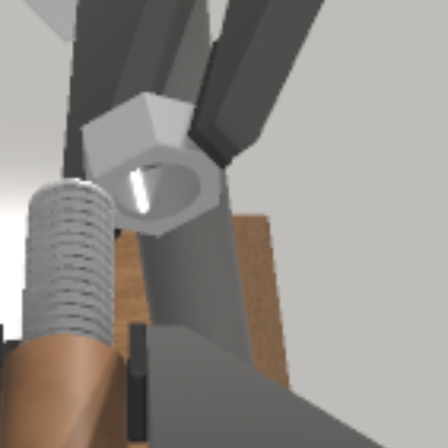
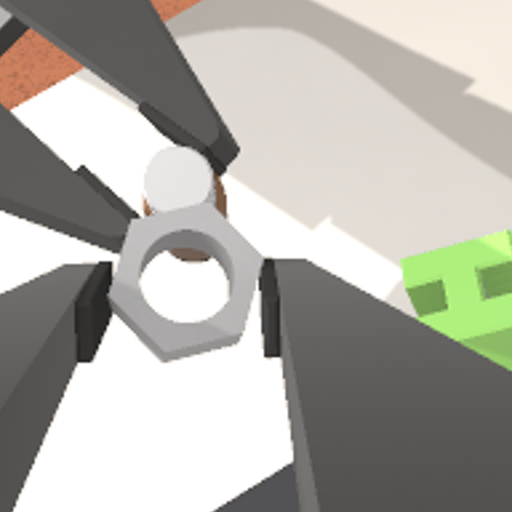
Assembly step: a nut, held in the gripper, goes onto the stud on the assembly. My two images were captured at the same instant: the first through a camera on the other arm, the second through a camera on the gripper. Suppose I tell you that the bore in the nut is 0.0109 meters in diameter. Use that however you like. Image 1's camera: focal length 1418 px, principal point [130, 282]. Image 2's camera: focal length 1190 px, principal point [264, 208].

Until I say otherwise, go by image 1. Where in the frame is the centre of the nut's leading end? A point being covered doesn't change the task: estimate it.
[157, 192]

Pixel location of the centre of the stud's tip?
[71, 207]

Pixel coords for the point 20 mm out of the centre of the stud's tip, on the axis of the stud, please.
[75, 84]

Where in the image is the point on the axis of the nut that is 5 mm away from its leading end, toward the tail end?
[150, 162]

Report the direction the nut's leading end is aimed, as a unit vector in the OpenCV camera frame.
[0.18, 0.79, -0.58]

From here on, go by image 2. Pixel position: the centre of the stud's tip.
[177, 180]

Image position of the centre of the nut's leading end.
[183, 290]

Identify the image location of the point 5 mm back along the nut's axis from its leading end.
[185, 282]

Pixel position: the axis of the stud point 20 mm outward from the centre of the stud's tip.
[168, 157]

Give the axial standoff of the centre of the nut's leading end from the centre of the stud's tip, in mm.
13.1 mm

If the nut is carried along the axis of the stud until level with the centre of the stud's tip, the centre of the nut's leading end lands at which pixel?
[188, 295]

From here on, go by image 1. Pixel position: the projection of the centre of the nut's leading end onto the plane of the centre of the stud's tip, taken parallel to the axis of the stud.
[159, 273]

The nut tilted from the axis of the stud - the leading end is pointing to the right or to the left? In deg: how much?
right, 10 degrees

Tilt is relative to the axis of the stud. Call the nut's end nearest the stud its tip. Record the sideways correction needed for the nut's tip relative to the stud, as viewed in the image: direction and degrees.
Left, 10°

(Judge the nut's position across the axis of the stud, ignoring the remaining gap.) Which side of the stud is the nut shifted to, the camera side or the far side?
The far side, 11.6 mm.

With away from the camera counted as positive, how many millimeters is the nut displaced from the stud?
11.6 mm

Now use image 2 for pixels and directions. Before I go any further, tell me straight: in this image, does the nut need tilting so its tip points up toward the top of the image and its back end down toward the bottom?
Yes

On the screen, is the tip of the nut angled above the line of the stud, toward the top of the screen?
No

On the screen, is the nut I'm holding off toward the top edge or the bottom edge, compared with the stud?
bottom

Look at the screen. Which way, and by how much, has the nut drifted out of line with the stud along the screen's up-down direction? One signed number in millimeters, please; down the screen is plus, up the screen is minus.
+15.3 mm
